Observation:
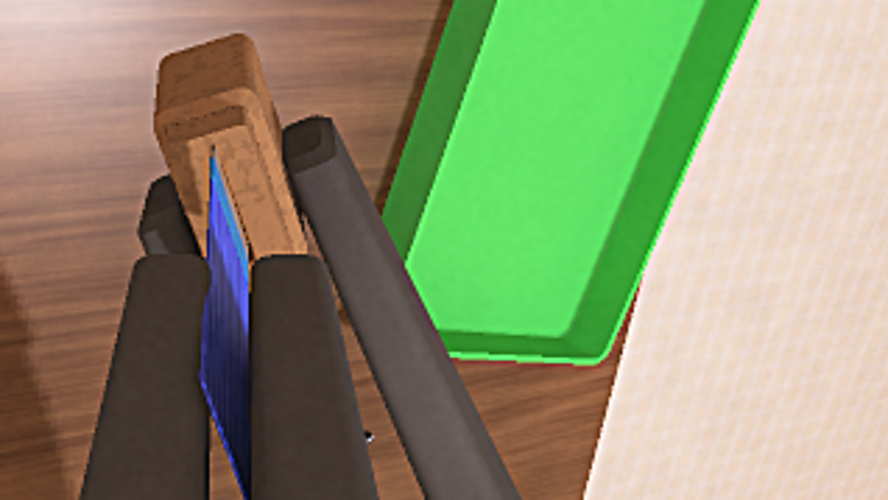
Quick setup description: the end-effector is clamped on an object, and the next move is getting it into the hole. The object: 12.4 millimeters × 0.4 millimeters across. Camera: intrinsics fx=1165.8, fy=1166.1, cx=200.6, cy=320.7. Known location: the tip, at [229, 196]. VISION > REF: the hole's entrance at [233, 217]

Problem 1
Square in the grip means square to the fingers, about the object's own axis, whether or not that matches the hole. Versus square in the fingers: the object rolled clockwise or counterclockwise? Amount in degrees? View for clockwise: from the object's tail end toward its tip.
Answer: Counterclockwise, 17°
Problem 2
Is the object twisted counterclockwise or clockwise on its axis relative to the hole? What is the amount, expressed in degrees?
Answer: 0°
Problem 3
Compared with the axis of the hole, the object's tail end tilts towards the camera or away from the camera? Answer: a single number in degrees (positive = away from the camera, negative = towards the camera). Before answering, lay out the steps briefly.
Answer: Tip at [229, 196]
30 mm back along its center line: [228, 326]
If it were straight, that would be at [233, 364]
The difference has a component of 35.9 px towards the camera
At about 9.23 px/mm, that's 35.9 / 9.23 = 3.9 mm
Its tail end leans asin(3.9 / 30) = 7° that way, so its tip points away from the camera
Final answer: -7
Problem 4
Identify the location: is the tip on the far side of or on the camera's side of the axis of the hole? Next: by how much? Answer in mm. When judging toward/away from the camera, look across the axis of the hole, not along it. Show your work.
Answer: Tip at [229, 196], hole at [233, 217]
Gap along the axis ≈ 4.4 mm
Pushed straight in, it lands at [229, 177]
Its miss has a component of 40.2 px towards the camera
Scale that way ≈ 7.74 px/mm
Offset = 40.2 / 7.74 = 5.2 mm
Final answer: Camera's side, 5.2 mm
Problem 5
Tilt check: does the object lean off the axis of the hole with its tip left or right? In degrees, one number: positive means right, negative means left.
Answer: 1
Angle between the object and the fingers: 14°
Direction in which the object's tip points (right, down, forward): [0.02, -0.47, 0.88]
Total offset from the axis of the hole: 5.2 mm
